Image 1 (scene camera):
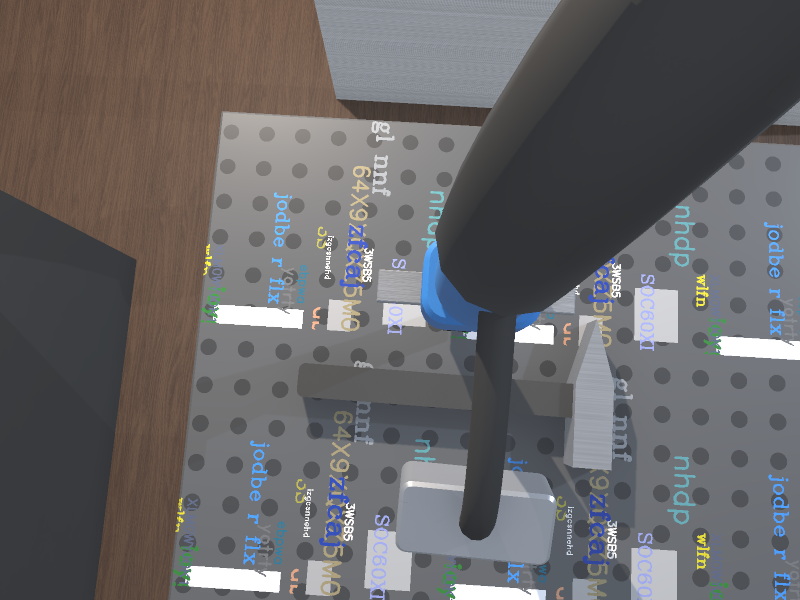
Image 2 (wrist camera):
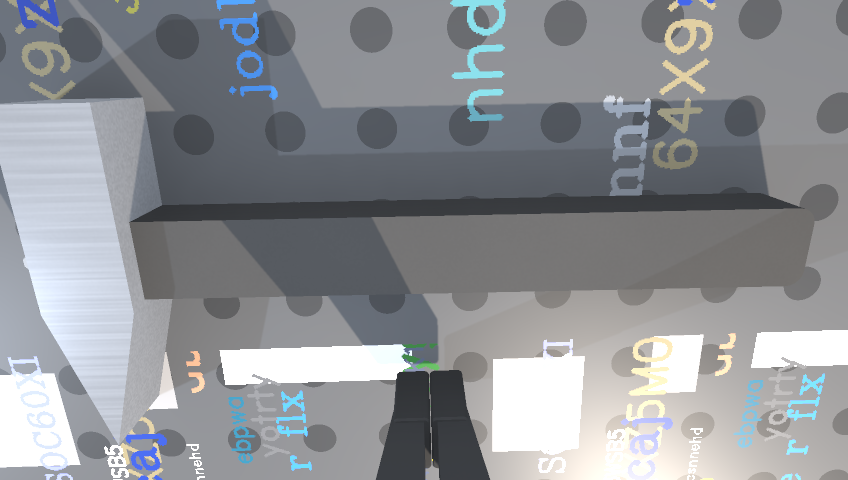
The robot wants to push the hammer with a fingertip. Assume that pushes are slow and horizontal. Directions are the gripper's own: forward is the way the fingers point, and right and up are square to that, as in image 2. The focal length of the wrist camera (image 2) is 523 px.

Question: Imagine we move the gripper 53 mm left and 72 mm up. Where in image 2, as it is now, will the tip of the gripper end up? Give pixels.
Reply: (223, 165)

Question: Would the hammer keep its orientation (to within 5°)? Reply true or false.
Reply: false
